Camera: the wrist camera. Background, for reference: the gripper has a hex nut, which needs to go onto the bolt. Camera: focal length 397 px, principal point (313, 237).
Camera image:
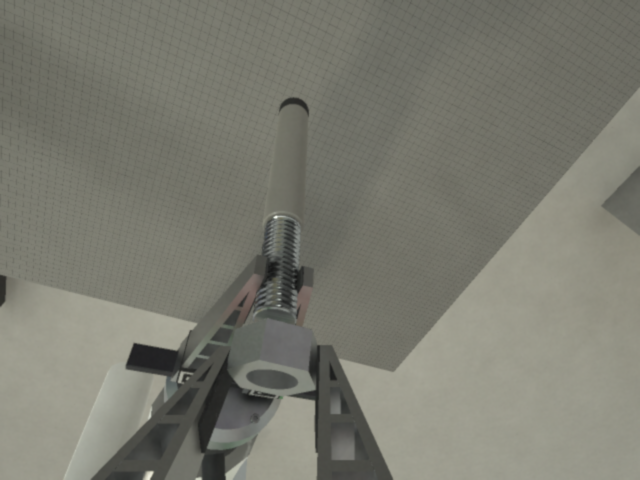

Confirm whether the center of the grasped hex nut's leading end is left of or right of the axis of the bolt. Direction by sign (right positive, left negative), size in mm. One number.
2

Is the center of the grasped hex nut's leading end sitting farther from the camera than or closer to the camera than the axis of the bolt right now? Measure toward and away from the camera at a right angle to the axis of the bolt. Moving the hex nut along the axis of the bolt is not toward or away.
Closer

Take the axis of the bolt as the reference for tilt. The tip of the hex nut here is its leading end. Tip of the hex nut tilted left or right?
Right

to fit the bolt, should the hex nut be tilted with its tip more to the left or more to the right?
left

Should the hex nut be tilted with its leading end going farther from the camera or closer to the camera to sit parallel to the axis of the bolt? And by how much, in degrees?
Farther, 6°

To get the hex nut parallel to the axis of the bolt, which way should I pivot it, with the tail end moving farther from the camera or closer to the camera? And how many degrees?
Closer, 6°
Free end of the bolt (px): (274, 320)
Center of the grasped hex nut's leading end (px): (278, 339)
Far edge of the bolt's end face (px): (273, 331)
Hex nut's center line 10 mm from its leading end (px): (273, 368)
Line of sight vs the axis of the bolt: 57°
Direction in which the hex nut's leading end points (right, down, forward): [0.09, -0.76, 0.64]
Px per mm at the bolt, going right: 2.9
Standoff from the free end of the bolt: 8 mm
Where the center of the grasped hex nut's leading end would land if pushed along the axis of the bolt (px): (280, 318)
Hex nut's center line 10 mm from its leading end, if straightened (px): (276, 367)
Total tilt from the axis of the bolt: 7°
